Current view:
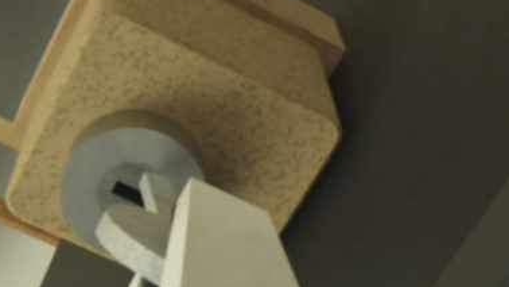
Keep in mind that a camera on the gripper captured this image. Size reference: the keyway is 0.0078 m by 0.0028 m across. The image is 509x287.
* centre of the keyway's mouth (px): [133, 195]
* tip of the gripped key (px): [159, 182]
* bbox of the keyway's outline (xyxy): [110, 179, 155, 210]
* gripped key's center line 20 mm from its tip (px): [169, 211]
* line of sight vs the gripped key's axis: 14°
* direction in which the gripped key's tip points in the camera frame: [-0.11, -0.23, 0.97]
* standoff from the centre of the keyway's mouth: 3.0 mm
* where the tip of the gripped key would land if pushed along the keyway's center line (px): [159, 175]
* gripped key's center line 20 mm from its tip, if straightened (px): [156, 236]

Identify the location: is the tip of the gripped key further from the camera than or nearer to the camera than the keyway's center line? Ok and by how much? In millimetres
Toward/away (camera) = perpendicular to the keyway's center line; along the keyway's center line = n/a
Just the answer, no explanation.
nearer, 4.5 mm

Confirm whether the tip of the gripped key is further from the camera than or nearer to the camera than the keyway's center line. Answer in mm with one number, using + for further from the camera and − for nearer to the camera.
-4.5

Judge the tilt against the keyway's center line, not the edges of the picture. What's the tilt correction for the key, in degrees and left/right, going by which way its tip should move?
5° right

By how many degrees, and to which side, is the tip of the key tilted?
5° to the left

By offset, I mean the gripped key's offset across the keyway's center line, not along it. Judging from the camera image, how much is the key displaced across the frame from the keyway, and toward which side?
4.5 mm toward the right

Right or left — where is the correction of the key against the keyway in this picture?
Left

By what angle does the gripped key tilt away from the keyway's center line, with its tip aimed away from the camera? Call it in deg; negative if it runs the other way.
13
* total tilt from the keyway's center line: 14°
